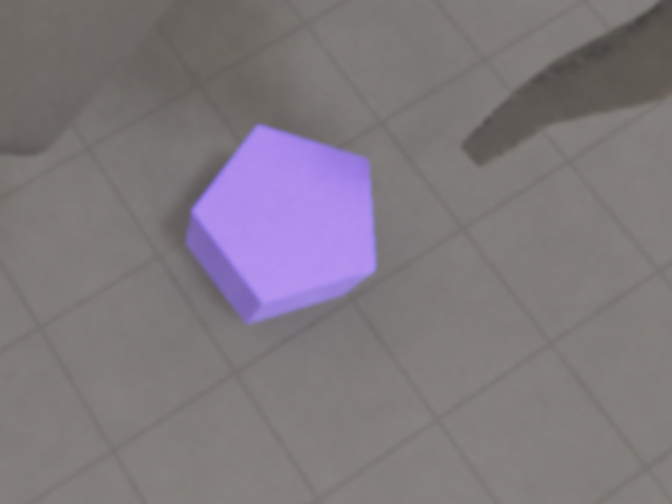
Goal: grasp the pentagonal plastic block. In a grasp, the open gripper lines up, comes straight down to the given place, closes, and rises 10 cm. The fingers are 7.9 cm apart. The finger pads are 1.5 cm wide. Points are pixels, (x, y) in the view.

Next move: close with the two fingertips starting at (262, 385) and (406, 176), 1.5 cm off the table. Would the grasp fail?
Yes
